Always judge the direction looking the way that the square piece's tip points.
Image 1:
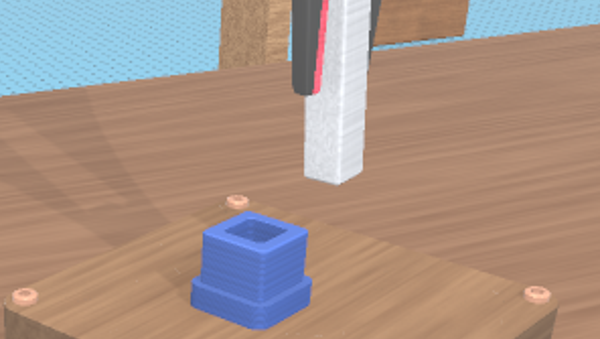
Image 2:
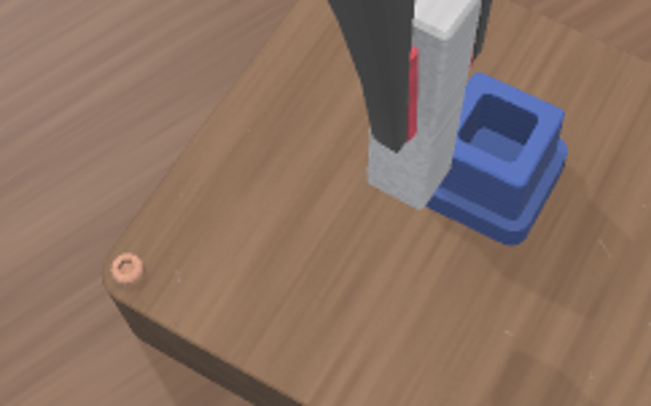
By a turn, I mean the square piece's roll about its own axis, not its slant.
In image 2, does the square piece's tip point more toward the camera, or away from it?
away

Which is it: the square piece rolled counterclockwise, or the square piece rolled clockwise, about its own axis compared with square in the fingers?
counterclockwise

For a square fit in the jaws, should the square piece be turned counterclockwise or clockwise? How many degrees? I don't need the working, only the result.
5° clockwise
